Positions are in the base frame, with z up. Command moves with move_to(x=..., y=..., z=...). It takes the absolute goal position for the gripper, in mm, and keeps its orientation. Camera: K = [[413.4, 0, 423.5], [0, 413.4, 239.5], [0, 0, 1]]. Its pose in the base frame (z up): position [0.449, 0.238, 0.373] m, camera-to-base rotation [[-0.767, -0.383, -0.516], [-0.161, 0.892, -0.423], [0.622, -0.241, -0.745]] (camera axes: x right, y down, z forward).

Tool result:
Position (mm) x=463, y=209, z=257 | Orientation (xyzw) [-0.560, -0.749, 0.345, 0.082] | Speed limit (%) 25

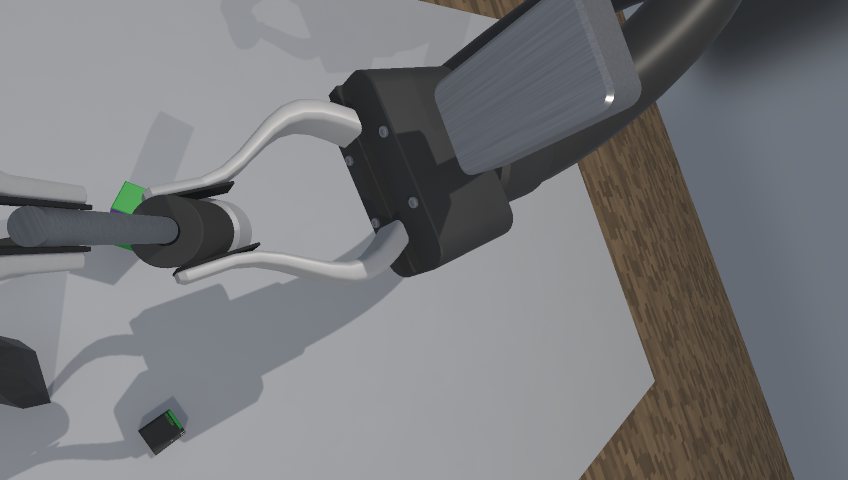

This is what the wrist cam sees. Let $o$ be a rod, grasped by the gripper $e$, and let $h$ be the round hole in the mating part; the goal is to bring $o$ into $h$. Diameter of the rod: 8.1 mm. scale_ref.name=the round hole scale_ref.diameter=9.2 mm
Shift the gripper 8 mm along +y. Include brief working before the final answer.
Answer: Now at x=463, y=209, z=257
Move by x=0, y=8, z=0
x: 463 + 0 = 463
y: 209 + 8 = 217
z: 257 + 0 = 257
Final answer: move_to(x=463, y=217, z=257)

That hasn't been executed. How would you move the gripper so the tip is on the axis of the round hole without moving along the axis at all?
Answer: move_to(x=463, y=209, z=257)
